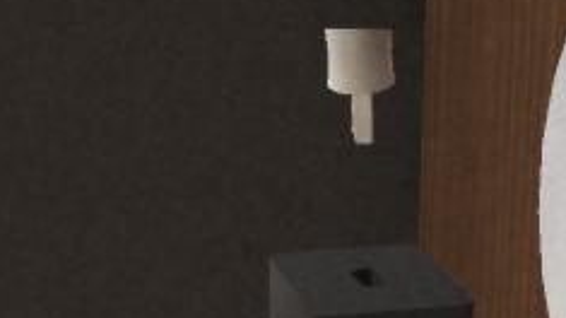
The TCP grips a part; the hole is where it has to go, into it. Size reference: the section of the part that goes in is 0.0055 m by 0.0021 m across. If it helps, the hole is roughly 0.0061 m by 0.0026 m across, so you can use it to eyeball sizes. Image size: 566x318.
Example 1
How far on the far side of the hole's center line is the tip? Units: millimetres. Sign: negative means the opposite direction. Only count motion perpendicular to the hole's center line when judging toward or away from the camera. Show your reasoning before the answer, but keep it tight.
Tip at (363,137), hole at (367,277)
Gap along the axis ≈ 9.7 mm
Pushed straight in, it lands at (361,224)
Its miss has a component of 53.1 px away from the camera
Scale that way ≈ 2.92 px/mm
Offset = 53.1 / 2.92 = 18.2 mm
So: 18.2

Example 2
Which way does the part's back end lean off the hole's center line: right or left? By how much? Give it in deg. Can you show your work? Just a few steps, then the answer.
Tip at (363,137)
10 mm back along its center line: (359,45)
If it were straight, that would be at (365,44)
The difference has a component of 6.2 px left
At about 9.52 px/mm, that's 6.2 / 9.52 = 0.7 mm
Its back end leans asin(0.7 / 10) = 4° that way, so its tip points right
So: 4 deg left

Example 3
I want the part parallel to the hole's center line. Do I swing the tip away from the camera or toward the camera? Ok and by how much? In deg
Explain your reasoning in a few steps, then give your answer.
Tip at (363,137)
10 mm back along its center line: (359,45)
If it were straight, that would be at (365,44)
The difference has a component of 1.3 px toward the camera
At about 1.82 px/mm, that's 1.3 / 1.82 = 0.7 mm
Its back end leans asin(0.7 / 10) = 4° that way, so its tip points away from the camera
So: 4 deg toward
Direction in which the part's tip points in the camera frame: [0.08, 0.88, 0.47]
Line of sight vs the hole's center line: 71 deg
